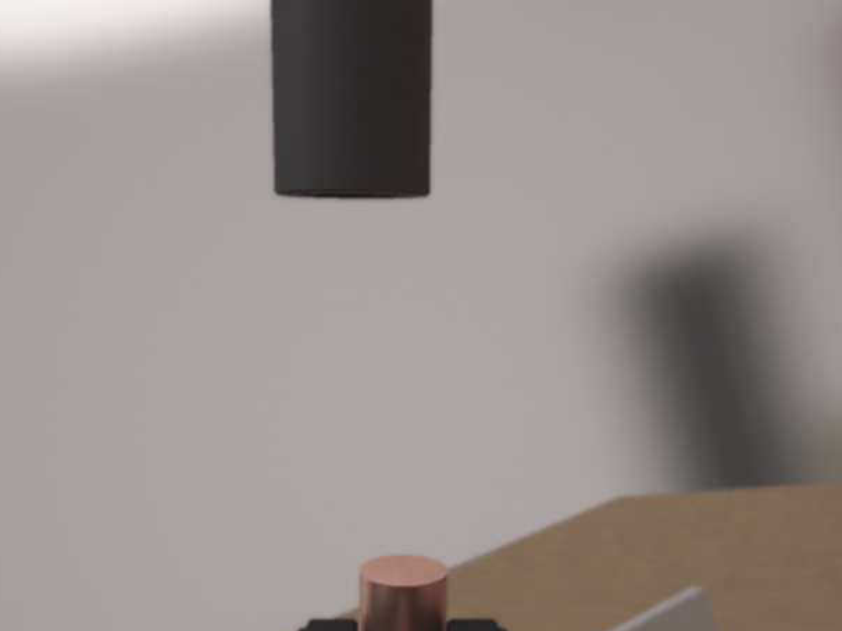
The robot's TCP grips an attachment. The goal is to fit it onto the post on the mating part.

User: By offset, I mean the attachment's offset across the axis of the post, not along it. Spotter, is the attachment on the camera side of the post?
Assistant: Yes
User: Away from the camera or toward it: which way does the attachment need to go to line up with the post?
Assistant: away
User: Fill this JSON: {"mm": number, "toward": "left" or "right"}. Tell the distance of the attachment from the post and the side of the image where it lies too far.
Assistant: {"mm": 6.8, "toward": "left"}
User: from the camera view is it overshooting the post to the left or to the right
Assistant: to the left
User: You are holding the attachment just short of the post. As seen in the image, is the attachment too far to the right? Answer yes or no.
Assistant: No
